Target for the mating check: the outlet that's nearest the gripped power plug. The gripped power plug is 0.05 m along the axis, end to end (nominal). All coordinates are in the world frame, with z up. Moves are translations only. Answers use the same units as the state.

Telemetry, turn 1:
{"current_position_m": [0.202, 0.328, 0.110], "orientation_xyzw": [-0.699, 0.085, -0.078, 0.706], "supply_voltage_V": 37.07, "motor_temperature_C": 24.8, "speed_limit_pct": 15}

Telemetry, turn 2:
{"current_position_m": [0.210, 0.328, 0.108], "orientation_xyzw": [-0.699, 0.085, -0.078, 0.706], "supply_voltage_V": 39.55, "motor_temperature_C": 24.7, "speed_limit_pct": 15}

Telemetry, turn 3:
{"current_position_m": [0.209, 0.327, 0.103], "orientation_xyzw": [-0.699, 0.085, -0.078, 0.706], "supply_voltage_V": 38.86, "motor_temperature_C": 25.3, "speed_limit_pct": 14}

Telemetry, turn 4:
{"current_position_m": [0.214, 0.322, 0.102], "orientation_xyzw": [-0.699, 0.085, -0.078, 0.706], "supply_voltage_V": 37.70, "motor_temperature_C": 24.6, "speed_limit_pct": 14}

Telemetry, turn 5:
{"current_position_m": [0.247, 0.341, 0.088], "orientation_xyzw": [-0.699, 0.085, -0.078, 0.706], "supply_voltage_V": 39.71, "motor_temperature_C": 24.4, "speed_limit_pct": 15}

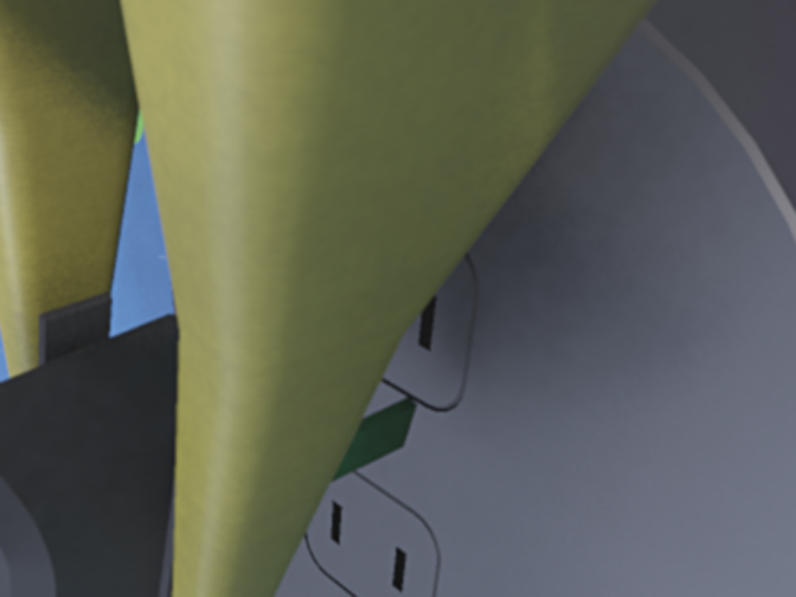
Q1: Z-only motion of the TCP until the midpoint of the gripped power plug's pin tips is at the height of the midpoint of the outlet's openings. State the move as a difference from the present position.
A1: [0.000, 0.000, -0.008]

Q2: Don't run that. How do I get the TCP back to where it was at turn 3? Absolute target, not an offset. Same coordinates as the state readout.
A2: [0.209, 0.327, 0.103]
